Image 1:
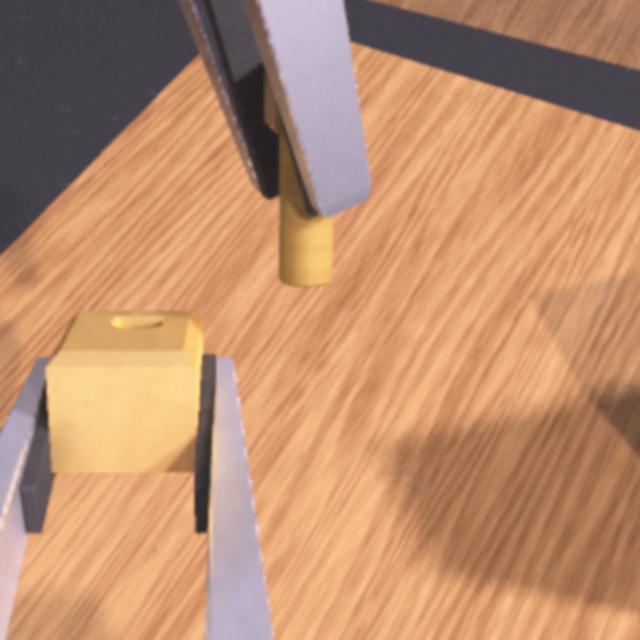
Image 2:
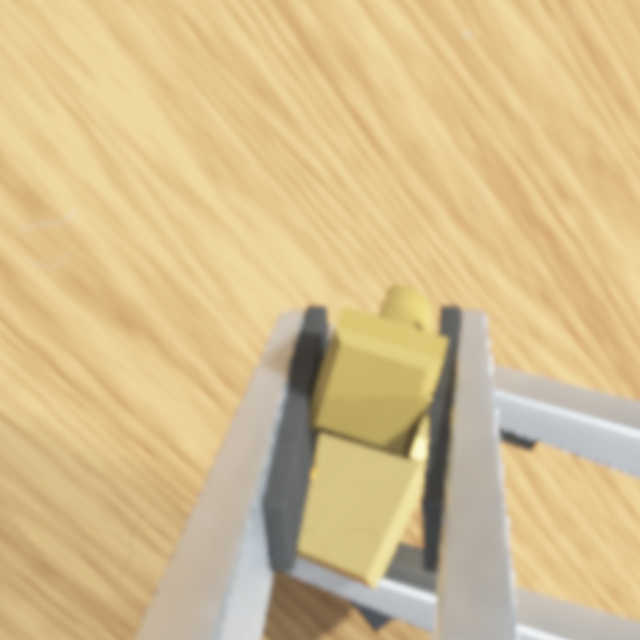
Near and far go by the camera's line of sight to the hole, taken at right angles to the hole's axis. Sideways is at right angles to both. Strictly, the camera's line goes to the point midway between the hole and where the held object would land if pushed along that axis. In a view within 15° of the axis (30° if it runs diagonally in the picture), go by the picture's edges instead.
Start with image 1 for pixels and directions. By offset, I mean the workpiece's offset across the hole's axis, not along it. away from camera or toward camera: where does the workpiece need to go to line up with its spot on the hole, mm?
away from camera, 5.7 mm
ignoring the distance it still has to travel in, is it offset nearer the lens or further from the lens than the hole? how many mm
nearer the lens, 5.7 mm
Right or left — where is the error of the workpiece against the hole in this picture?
Right
